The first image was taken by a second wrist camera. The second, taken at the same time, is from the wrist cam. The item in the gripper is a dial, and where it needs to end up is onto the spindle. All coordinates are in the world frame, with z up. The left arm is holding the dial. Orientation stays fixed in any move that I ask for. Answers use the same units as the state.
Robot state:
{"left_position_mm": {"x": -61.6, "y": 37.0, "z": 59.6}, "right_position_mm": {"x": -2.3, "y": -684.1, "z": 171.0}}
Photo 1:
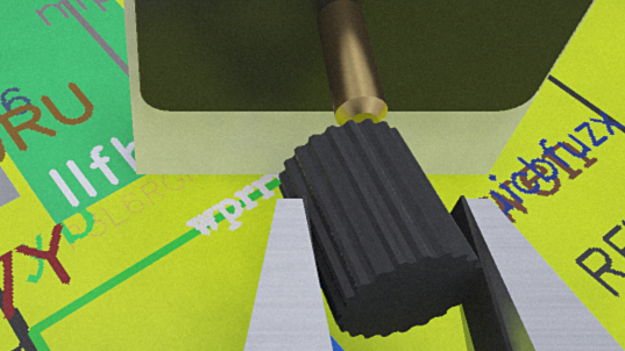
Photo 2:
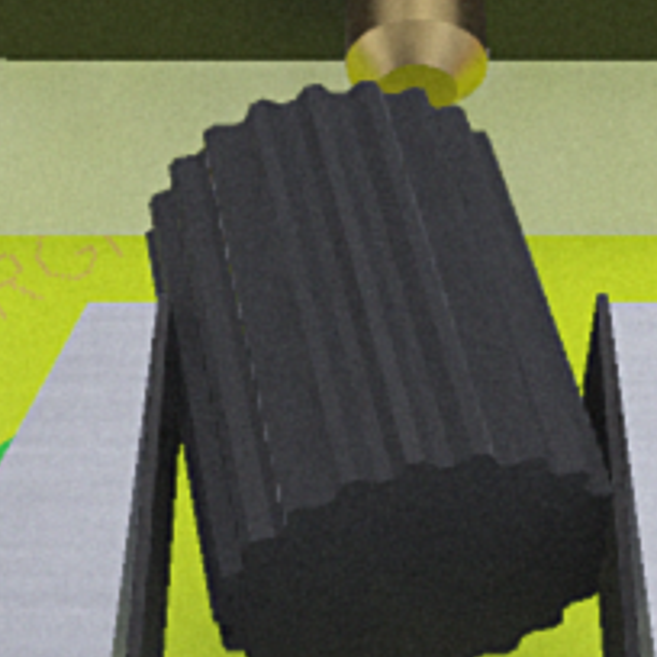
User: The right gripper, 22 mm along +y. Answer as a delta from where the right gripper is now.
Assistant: {"x": 0.0, "y": 22.0, "z": 0.0}
